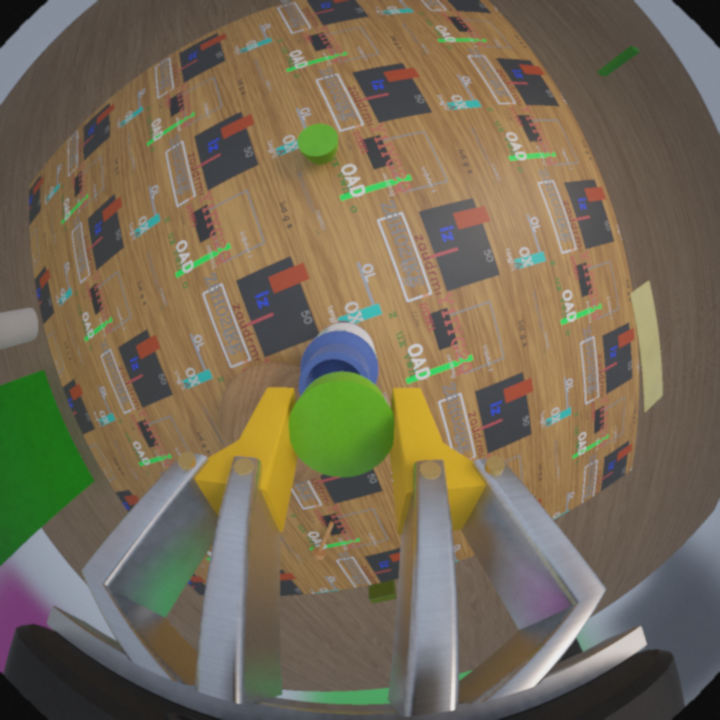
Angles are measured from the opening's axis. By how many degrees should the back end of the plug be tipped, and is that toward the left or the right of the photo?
2.1°, toward the left.
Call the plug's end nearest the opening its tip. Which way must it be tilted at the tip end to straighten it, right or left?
right
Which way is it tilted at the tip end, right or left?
left
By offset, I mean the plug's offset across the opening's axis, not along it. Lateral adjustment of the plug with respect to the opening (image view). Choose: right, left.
Left
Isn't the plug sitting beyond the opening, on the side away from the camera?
No
